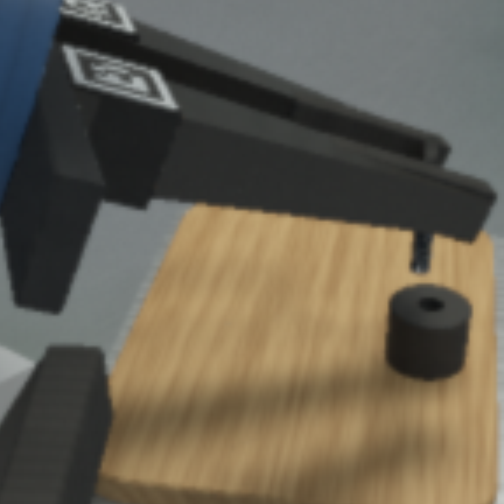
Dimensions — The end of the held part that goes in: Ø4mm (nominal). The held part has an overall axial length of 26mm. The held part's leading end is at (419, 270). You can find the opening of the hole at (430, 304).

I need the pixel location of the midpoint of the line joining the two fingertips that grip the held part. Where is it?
(456, 188)
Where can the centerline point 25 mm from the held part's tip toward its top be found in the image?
(431, 149)
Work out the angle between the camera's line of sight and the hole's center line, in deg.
58°
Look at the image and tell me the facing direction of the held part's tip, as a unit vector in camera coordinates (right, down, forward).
[-0.06, 0.86, 0.52]
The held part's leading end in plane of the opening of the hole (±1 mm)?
no
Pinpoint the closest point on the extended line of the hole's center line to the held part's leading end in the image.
(434, 268)
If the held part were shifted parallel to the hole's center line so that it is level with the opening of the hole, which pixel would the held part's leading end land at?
(416, 306)
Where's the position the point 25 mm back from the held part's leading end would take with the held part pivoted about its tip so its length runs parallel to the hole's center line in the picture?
(431, 149)
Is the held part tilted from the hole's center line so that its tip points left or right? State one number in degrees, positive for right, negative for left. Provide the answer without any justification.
0
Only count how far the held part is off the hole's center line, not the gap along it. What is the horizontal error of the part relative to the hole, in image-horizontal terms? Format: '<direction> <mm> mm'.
left 2.8 mm
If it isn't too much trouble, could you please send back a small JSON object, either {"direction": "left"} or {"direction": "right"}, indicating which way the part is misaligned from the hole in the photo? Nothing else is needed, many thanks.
{"direction": "left"}
